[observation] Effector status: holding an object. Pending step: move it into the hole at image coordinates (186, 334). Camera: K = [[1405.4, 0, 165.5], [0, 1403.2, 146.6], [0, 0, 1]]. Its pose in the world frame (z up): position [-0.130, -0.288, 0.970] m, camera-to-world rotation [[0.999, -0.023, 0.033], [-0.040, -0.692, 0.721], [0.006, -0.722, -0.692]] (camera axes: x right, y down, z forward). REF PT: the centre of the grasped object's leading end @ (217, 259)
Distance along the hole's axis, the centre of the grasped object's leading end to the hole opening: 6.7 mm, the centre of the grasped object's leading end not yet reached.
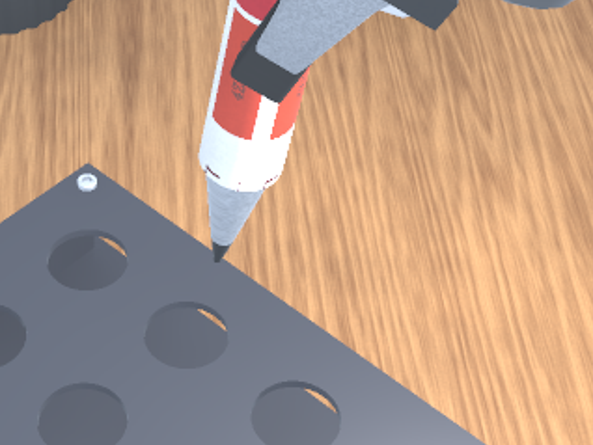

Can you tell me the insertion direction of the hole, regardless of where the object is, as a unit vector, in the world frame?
[0.00, 0.00, -1.00]

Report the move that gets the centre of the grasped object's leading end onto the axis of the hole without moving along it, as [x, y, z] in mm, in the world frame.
[-7.8, -16.3, 0.0]

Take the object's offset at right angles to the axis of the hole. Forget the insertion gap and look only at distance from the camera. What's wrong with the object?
Too far from the camera.

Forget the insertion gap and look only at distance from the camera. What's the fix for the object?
Move it toward the camera.

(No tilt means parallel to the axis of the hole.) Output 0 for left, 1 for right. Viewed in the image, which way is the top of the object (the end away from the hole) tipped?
1

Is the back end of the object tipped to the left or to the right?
right

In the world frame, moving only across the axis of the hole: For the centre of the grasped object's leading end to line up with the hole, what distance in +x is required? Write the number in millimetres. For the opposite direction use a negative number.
-7.8

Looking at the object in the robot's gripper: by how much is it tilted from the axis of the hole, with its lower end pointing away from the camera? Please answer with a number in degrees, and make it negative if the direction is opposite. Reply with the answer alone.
3

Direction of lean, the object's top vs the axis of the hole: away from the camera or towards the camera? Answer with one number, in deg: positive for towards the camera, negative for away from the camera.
3
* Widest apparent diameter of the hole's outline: 85 px
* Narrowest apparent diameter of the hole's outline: 67 px
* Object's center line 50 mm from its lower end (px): (252, 108)
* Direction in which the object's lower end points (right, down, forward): [-0.12, 0.68, 0.72]
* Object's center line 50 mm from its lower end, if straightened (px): (224, 98)
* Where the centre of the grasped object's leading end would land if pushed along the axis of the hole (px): (216, 278)
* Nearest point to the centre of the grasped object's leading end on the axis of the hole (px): (186, 315)
